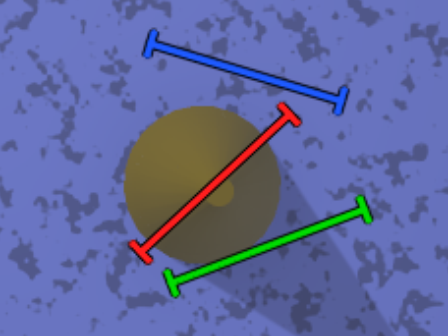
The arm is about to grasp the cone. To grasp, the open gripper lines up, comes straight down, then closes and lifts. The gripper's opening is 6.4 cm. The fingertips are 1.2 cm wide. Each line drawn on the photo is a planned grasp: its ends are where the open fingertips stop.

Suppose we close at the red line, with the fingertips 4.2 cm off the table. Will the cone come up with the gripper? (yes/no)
yes
